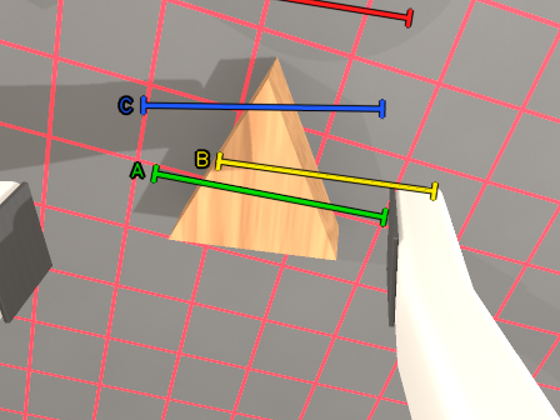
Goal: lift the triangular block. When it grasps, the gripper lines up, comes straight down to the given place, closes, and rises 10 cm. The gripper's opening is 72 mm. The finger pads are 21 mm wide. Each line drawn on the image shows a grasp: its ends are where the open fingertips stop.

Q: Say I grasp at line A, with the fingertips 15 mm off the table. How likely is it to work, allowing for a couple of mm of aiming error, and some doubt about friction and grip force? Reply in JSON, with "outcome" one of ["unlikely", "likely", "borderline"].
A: {"outcome": "likely"}
